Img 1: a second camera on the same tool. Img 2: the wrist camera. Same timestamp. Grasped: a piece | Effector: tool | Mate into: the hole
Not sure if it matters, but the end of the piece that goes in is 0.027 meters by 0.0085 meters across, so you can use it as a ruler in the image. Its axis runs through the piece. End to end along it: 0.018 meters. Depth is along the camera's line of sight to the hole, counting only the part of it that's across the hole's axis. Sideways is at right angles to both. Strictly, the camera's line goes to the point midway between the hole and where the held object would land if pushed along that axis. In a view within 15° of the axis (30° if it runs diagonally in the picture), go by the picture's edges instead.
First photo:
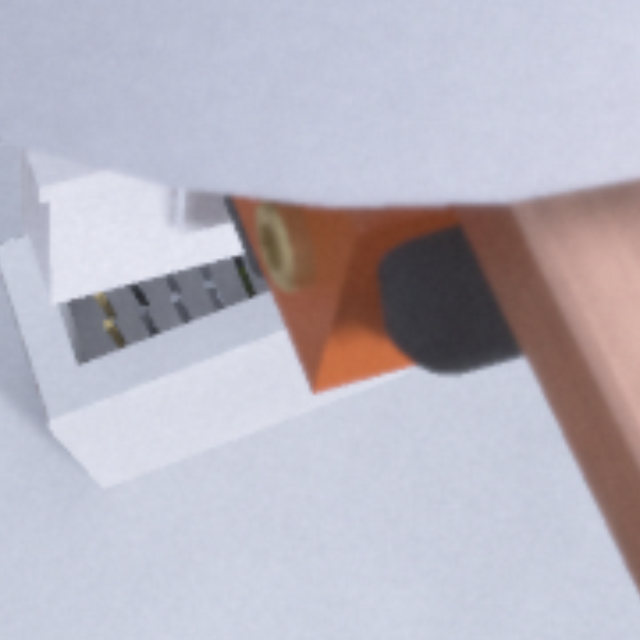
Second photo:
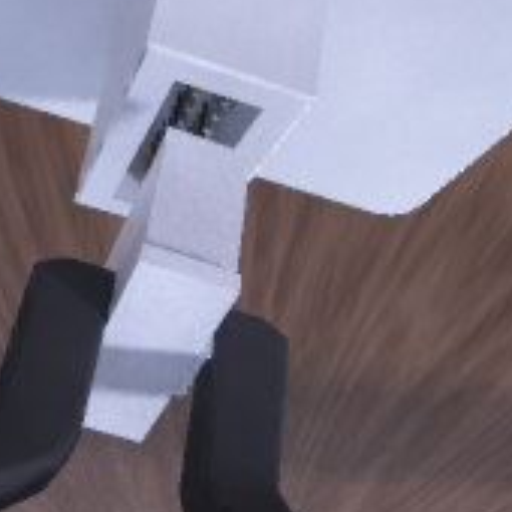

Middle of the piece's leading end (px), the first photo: [201, 216]
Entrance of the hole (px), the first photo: [216, 255]
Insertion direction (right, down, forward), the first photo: [0.23, 0.38, 0.90]
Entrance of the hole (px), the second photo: [179, 158]
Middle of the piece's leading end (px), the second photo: [167, 223]
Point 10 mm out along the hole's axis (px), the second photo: [163, 238]
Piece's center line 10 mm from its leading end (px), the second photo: [153, 296]
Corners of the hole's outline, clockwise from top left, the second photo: [174, 80], [263, 109], [183, 219], [111, 198]
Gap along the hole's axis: 8.3 mm
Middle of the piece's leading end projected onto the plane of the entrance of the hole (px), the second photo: [180, 157]
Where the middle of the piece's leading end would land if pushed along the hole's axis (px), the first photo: [218, 255]
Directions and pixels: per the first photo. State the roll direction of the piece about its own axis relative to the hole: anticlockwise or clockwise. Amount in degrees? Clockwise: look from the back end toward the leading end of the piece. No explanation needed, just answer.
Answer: 0°
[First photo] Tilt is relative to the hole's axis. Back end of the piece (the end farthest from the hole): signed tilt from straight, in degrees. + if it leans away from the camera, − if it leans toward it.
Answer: 2°
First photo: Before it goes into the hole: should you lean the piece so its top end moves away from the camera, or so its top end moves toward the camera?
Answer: toward
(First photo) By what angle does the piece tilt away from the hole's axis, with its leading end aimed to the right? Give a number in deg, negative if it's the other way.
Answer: -15
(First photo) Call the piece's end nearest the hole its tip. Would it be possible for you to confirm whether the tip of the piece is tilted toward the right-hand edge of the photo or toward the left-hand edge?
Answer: It is tilted toward the left-hand edge.
